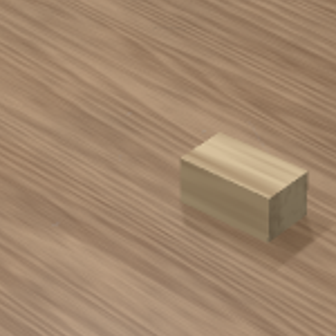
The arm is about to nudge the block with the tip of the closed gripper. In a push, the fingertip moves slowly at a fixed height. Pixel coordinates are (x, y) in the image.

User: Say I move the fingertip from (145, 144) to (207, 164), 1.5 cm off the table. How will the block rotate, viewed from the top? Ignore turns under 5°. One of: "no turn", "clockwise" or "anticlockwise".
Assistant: no turn
